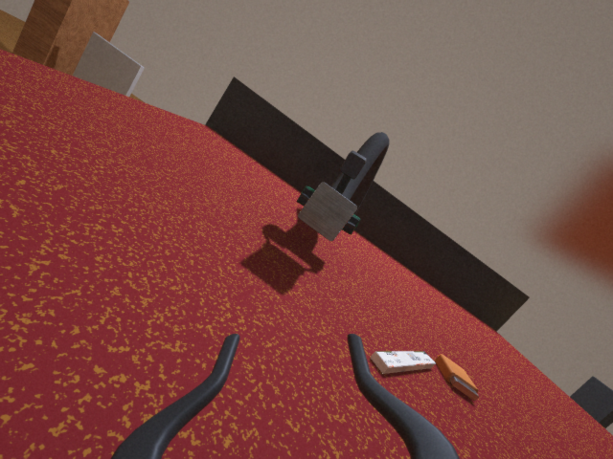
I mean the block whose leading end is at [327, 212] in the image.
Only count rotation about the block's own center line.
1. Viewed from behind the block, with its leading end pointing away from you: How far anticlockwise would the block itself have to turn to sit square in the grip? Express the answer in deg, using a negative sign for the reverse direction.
-5
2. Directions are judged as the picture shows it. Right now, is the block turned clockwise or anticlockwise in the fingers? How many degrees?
5° clockwise
